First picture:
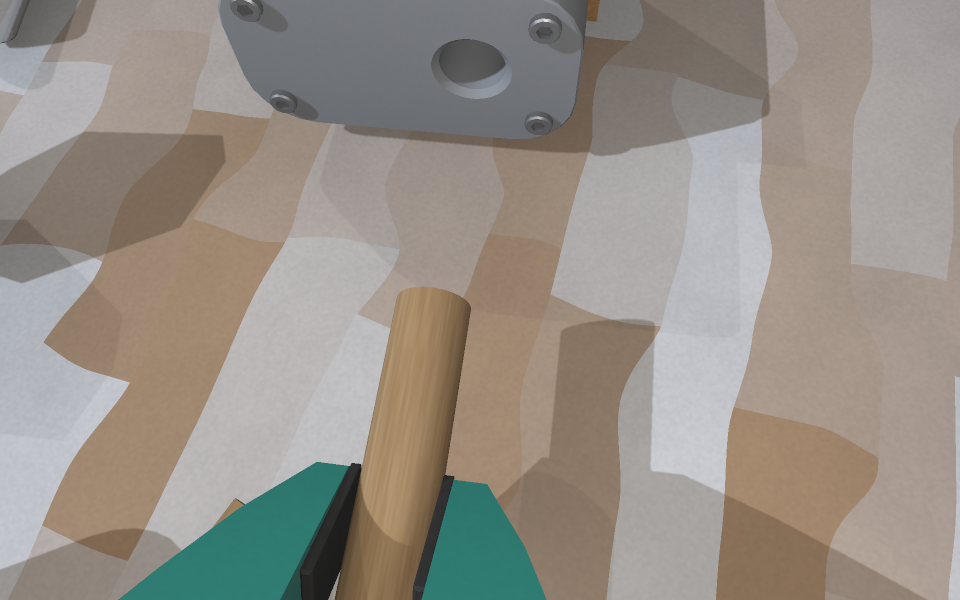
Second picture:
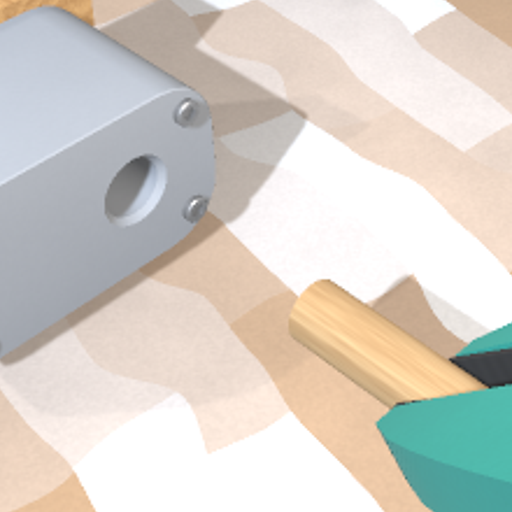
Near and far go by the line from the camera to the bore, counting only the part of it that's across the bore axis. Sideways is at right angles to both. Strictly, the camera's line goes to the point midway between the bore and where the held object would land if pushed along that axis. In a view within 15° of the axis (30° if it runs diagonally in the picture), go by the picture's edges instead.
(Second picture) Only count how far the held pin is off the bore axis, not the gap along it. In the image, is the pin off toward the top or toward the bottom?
Top

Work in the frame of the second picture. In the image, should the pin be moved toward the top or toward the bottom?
Bottom

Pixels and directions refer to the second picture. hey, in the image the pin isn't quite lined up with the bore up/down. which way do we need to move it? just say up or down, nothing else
down
